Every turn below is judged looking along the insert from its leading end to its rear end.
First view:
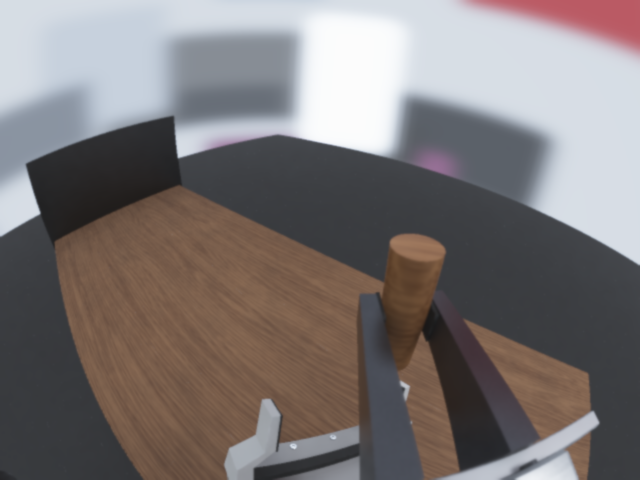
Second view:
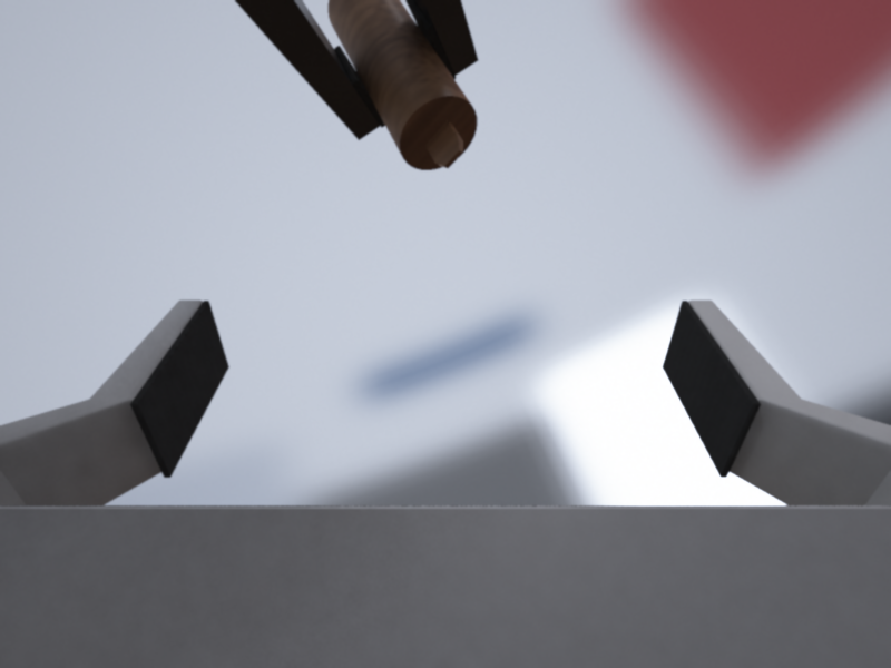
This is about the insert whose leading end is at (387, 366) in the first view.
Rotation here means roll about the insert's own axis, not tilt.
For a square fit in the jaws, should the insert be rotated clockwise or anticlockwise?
Clockwise
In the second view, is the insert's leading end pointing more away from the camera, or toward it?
Toward
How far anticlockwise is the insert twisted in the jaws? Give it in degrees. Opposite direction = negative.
20
